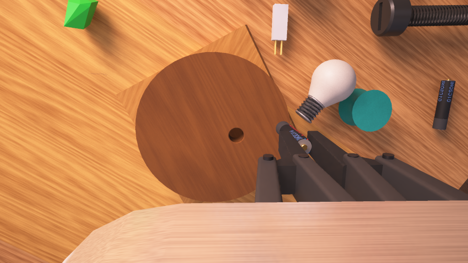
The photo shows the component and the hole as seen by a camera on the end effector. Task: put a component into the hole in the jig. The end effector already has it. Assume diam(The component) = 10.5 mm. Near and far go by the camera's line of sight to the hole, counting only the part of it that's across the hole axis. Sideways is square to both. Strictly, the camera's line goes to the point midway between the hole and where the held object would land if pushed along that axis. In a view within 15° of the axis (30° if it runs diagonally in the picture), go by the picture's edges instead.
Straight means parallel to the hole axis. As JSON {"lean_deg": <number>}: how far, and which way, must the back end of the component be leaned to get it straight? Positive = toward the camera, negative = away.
{"lean_deg": 3}
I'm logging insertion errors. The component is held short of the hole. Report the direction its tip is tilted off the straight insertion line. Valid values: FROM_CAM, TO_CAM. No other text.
TO_CAM
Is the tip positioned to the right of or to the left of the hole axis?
Right
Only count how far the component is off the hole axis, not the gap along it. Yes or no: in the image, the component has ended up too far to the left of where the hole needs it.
No
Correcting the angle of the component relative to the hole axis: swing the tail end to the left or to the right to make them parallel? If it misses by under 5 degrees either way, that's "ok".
ok
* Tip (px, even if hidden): (282, 128)
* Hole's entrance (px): (236, 135)
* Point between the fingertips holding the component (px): (298, 141)
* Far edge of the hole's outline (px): (239, 141)
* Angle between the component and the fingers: 6 degrees
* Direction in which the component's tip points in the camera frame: [-0.11, -0.26, 0.96]
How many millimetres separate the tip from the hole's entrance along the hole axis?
Unclear from nearly end-on: probably 3 to 26 mm. A side view would settle it.
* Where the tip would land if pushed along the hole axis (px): (280, 125)
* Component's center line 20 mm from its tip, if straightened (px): (289, 135)
